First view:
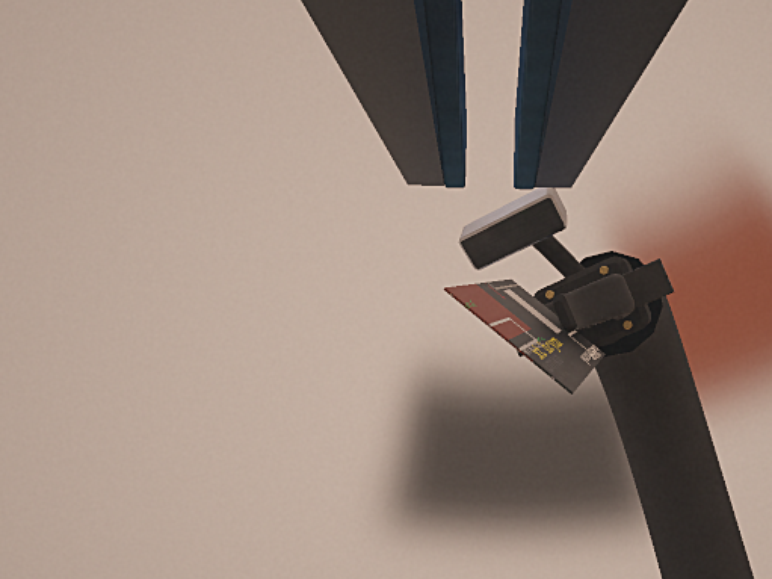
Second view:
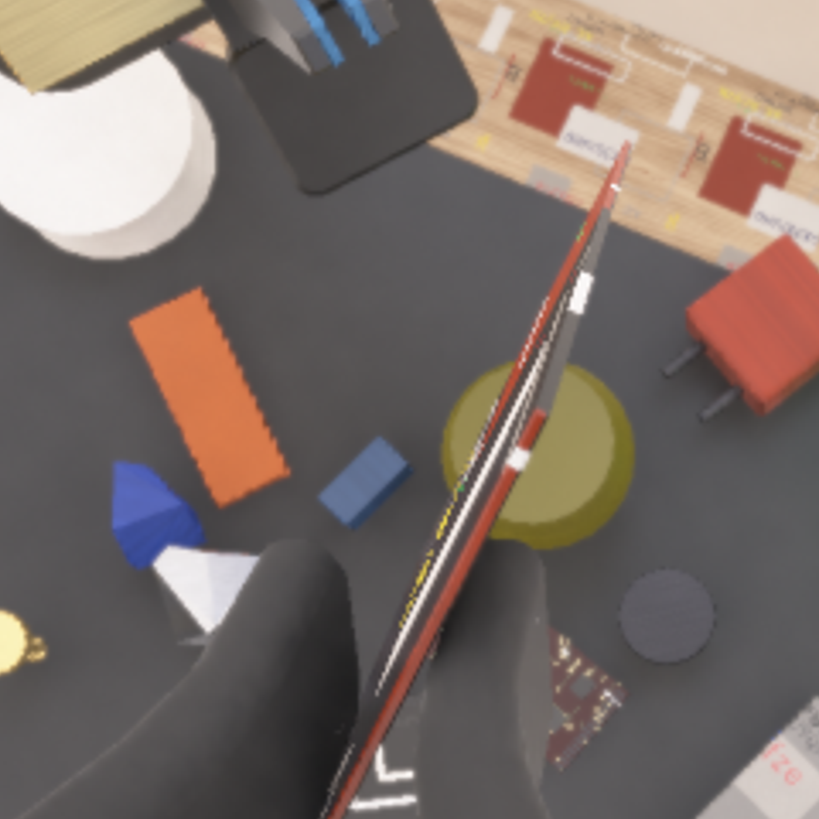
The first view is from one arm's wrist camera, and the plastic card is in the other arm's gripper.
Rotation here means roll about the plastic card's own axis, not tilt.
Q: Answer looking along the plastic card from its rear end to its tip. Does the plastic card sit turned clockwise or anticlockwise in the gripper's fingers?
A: clockwise

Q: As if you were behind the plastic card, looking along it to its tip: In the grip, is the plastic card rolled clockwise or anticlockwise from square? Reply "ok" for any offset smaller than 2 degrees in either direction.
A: clockwise

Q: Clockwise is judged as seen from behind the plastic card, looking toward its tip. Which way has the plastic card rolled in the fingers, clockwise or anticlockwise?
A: clockwise

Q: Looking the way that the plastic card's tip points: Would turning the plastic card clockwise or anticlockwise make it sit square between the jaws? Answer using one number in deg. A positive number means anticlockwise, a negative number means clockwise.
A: 28
